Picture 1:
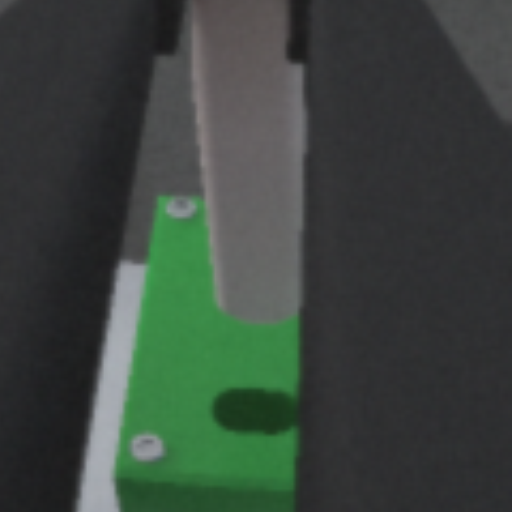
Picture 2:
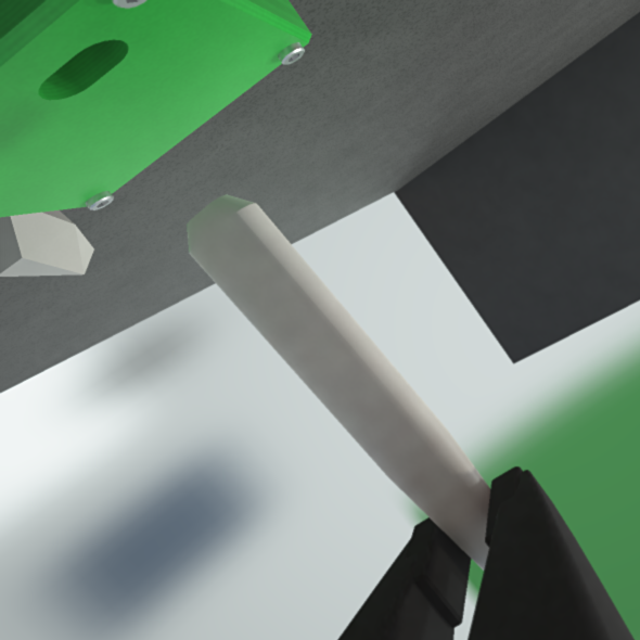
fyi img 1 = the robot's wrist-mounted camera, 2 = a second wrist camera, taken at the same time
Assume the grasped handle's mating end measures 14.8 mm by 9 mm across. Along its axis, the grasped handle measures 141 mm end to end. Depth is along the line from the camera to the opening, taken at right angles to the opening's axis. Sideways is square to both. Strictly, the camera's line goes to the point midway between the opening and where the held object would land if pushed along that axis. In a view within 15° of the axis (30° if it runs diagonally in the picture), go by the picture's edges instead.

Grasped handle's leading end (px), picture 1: [262, 311]
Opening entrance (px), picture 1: [255, 410]
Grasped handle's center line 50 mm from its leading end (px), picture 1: [249, 101]
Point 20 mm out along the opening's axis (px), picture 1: [257, 354]
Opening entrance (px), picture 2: [84, 70]
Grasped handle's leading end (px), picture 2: [207, 210]
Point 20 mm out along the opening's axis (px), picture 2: [168, 178]
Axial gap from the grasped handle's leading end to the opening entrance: 26.4 mm
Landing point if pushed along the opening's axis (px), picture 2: [103, 75]
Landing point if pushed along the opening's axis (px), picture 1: [259, 389]
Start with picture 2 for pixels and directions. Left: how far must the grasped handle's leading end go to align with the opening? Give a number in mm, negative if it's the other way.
1.8
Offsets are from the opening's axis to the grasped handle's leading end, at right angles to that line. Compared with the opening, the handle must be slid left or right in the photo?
Left
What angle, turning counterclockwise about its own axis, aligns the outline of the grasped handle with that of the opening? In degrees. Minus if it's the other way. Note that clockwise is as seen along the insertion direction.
-1
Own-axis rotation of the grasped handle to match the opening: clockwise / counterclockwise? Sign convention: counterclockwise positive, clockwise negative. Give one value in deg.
-1
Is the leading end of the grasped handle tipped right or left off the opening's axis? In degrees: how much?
Left, 3 deg
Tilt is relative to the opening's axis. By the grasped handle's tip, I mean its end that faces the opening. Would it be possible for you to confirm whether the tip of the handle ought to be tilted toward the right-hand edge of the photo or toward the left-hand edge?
It ought to be tilted toward the right-hand edge.
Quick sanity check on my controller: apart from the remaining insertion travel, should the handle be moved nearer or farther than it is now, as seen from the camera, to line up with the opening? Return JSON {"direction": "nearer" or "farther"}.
{"direction": "nearer"}
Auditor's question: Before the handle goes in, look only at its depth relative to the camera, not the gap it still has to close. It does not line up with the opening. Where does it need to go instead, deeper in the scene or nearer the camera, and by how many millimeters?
Nearer the camera, 4.7 mm
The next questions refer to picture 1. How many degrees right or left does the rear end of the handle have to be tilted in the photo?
3° right.
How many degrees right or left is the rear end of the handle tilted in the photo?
3° left.
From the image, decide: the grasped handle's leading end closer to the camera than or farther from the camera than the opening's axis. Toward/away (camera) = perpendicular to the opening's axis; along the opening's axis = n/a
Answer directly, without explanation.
Farther
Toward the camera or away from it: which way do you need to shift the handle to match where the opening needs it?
Toward
